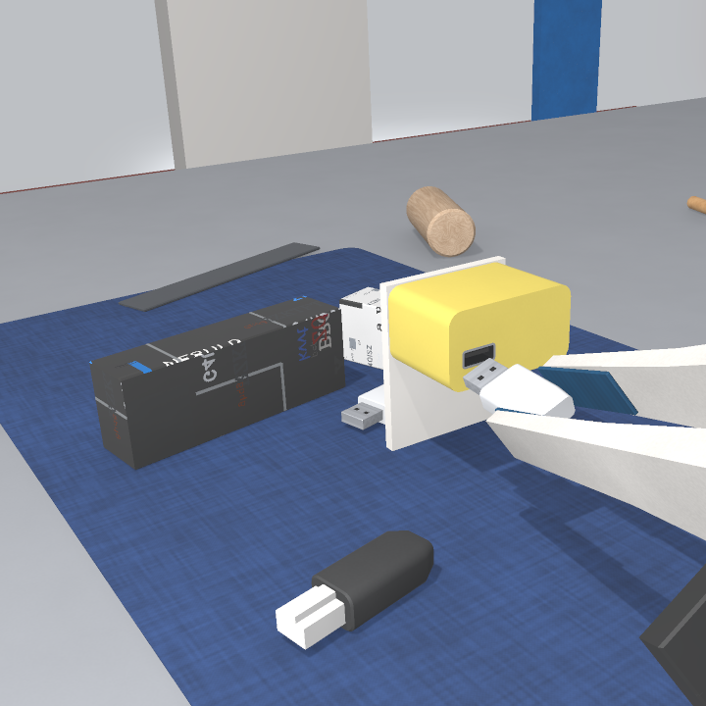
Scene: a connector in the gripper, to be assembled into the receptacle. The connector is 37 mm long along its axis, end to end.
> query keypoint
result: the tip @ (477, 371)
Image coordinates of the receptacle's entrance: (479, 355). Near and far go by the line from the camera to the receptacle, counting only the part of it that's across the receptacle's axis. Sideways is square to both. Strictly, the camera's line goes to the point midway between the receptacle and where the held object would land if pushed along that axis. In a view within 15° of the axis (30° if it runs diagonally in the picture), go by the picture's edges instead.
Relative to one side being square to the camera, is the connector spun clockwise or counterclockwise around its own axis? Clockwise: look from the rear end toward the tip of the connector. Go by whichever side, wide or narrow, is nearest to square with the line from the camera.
Clockwise
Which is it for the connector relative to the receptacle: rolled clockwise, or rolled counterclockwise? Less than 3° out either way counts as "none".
Counterclockwise
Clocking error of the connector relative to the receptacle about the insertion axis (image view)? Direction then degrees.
CCW 21.1 deg
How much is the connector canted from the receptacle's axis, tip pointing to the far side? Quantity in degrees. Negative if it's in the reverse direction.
-2.7
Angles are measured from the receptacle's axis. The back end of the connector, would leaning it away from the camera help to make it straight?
No
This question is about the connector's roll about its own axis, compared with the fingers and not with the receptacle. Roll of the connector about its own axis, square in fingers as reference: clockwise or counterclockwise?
Clockwise
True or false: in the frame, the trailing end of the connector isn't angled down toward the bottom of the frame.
False
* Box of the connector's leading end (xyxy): [462, 357, 492, 386]
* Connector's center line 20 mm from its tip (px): (517, 396)
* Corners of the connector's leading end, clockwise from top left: (462, 376), (489, 357), (492, 367), (465, 386)
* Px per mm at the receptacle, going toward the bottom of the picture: 3.0
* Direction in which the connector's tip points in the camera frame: [-0.52, -0.36, 0.77]
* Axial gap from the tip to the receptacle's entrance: 3.5 mm
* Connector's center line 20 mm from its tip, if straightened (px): (517, 392)
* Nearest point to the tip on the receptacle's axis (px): (485, 359)
